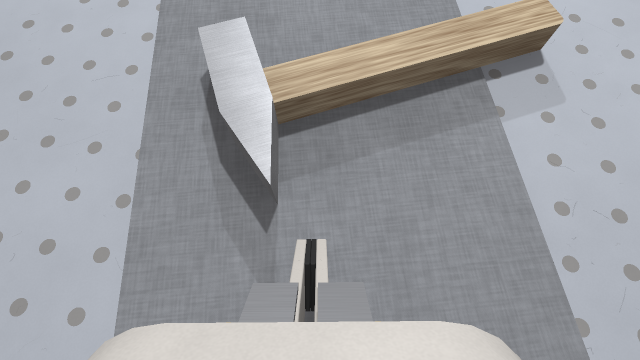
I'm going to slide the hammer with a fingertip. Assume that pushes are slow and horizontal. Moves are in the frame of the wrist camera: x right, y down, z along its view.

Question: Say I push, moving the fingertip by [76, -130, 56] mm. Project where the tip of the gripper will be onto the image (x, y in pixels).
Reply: [437, 28]

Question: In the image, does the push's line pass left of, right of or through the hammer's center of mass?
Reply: Right of it

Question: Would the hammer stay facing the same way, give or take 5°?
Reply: No.
